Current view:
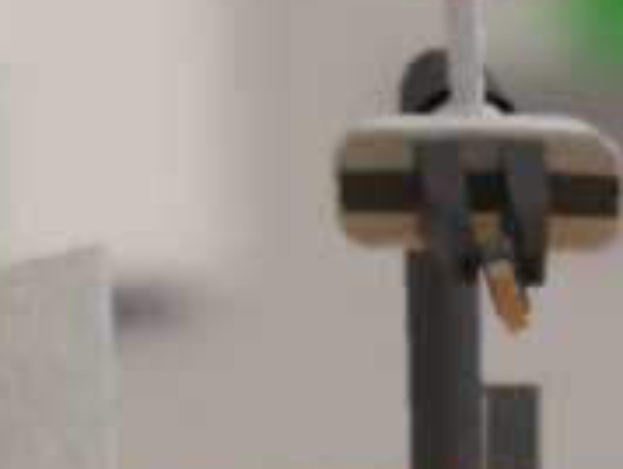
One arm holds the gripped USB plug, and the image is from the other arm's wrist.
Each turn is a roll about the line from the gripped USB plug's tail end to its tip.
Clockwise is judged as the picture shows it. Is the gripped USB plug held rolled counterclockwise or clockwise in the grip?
Counterclockwise
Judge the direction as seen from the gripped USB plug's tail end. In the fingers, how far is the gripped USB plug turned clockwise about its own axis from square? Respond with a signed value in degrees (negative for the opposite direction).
19
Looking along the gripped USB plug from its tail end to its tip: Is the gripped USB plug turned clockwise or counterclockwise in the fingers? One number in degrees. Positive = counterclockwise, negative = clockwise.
-19
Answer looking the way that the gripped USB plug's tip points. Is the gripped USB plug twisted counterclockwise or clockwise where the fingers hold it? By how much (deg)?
Clockwise, 19°
